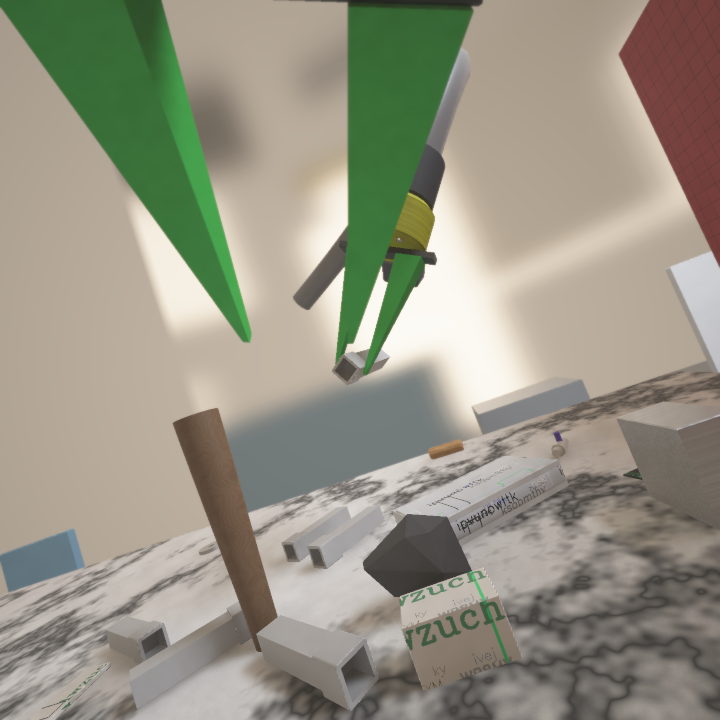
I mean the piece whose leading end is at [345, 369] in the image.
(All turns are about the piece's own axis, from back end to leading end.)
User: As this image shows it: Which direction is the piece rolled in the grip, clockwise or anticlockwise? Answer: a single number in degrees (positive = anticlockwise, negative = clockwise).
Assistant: -26.4
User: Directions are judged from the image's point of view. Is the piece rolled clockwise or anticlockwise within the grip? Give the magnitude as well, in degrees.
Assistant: Clockwise, 26.4°
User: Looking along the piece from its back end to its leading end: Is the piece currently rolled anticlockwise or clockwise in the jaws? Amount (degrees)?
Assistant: Anticlockwise, 26.4°
